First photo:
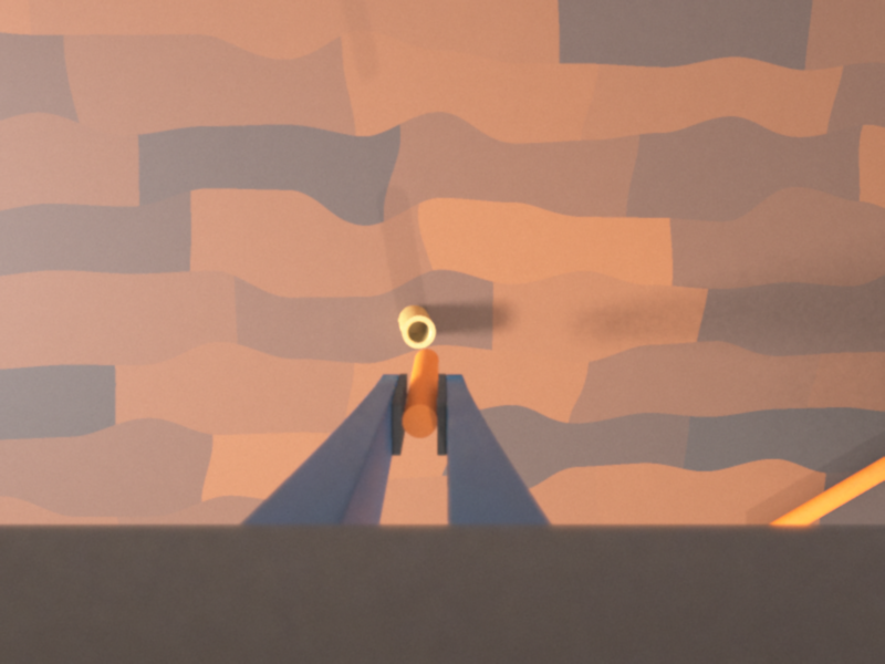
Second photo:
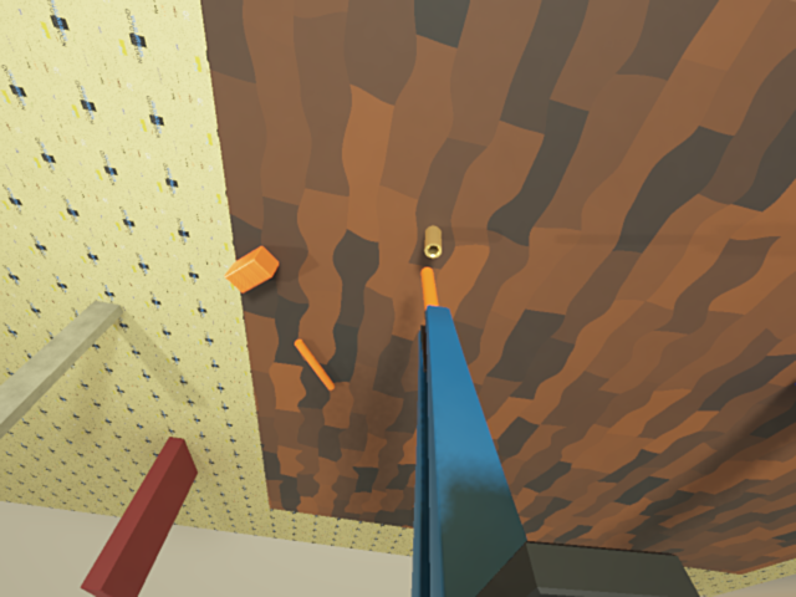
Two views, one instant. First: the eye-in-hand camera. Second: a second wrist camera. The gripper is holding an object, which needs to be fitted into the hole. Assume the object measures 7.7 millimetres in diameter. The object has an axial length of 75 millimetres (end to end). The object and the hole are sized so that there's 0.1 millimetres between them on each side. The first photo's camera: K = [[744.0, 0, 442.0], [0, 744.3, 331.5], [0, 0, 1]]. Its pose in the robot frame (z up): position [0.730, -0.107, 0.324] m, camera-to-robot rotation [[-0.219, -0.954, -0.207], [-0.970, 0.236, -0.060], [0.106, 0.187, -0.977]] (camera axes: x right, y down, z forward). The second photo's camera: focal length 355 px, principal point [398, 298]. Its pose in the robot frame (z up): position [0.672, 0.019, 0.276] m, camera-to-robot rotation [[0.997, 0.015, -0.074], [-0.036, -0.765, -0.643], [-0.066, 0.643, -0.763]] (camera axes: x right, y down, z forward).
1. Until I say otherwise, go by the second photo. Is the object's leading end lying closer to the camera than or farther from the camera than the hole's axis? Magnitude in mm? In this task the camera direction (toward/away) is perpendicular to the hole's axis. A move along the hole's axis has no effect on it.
0 mm
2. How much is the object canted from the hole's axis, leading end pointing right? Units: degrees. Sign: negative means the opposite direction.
-4
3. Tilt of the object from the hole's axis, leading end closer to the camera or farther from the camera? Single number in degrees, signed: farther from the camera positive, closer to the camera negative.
5
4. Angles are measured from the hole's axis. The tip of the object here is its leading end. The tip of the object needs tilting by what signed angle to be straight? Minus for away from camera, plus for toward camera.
+5°
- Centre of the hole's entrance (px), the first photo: [418, 332]
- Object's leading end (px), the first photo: [426, 360]
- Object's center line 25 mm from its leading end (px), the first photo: [425, 376]
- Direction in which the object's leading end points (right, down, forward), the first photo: [0.00, -0.14, 0.99]
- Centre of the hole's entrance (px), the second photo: [433, 250]
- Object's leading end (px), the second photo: [427, 272]
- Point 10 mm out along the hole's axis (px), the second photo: [433, 258]
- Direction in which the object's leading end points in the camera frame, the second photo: [0.00, -0.57, 0.82]
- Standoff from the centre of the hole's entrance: 27 mm
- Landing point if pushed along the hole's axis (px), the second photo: [427, 250]
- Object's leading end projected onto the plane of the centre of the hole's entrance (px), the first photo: [420, 343]
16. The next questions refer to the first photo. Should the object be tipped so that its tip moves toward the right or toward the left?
Its tip should move toward the left.
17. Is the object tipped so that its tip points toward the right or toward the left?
Its tip points toward the right.
